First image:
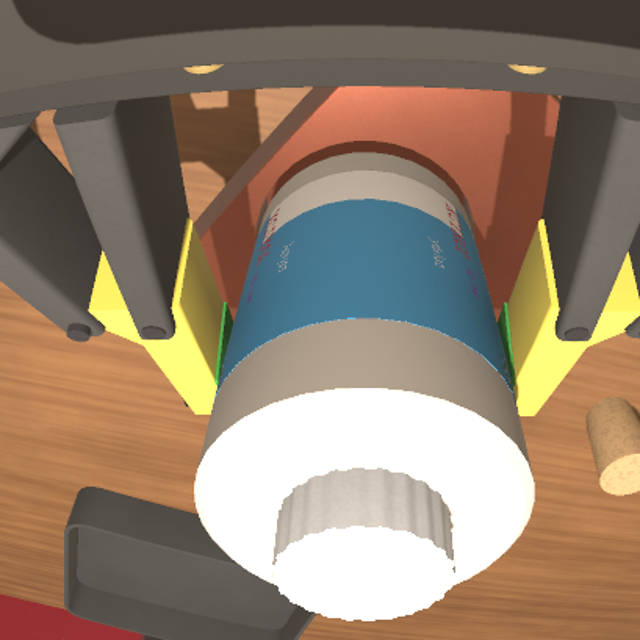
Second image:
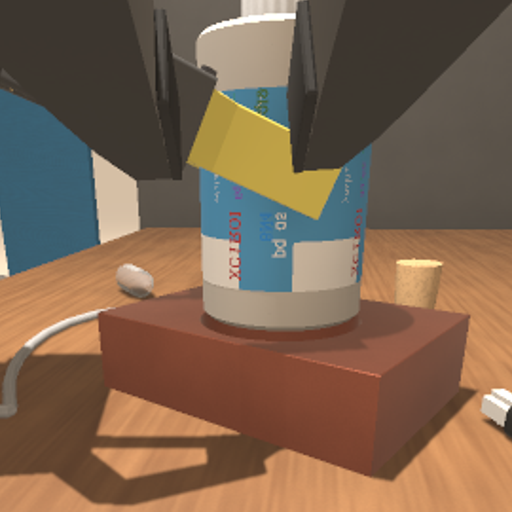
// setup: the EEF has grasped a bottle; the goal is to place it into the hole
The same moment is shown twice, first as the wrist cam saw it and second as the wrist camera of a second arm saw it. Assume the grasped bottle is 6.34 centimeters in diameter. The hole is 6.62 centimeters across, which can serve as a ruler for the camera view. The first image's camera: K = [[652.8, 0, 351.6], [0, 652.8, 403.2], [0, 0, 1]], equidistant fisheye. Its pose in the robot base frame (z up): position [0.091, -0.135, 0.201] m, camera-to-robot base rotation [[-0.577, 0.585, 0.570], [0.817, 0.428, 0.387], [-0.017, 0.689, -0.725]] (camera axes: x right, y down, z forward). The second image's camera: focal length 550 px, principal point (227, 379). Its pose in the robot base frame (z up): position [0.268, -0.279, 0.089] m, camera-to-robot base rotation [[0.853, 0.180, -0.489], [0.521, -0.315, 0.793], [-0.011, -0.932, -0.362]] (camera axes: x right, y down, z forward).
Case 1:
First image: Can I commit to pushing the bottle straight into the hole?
Yes. It's lined up and straight, so slide it straight in.
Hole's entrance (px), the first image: (365, 243)
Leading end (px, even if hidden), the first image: (365, 248)
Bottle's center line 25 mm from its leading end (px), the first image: (365, 295)
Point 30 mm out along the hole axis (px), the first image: (365, 299)
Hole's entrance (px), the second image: (279, 317)
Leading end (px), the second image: (280, 310)
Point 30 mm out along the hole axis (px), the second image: (281, 244)
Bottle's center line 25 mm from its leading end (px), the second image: (281, 249)
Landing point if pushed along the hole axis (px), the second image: (280, 317)
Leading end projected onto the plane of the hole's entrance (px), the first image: (365, 243)
